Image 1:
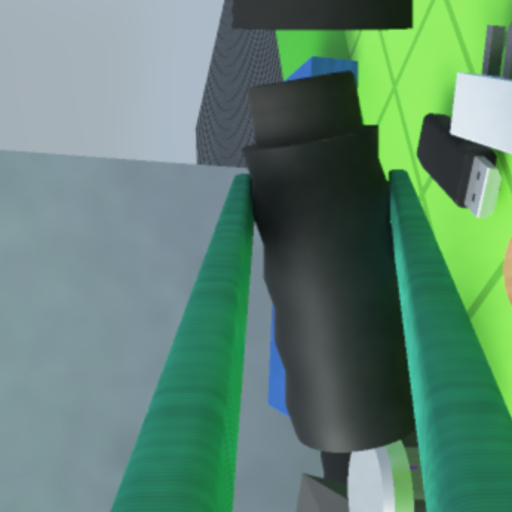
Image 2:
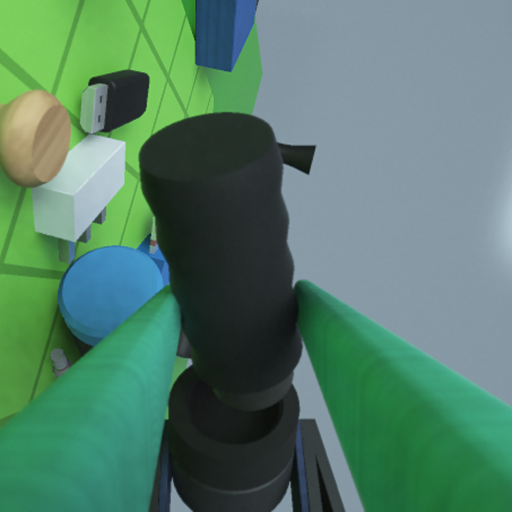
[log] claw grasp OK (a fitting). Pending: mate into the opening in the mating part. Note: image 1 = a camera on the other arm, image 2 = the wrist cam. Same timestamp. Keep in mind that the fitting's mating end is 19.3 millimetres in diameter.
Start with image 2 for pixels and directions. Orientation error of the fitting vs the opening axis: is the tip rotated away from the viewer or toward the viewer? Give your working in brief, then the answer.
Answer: If it were straight, the fitting would be seen about 42° from end-on
It's seen about 38° from end-on
Its rear end leans 42 - 38 = 4° toward the viewer, so its tip points away from the viewer
Answer: Away

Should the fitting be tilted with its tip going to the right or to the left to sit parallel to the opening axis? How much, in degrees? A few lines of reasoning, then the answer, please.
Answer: Tip at (252, 376)
50 mm back along its center line: (216, 199)
If it were straight, that would be at (265, 186)
The difference has a component of 47.3 px to the left
At about 5.55 px/mm, that's 47.3 / 5.55 = 8.5 mm
Its rear end leans asin(8.5 / 50) = 10° that way, so its tip points to the right
Answer: 10° left
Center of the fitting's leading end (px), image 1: (299, 79)
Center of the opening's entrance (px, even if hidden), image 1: (322, 28)
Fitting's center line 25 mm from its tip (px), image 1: (324, 218)
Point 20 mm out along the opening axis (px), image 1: (321, 140)
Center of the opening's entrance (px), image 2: (233, 401)
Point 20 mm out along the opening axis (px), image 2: (236, 341)
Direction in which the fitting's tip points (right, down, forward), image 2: [0.16, 0.79, 0.59]
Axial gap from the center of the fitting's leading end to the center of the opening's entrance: 9.0 mm
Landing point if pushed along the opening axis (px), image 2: (250, 402)
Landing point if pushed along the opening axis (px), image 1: (299, 28)
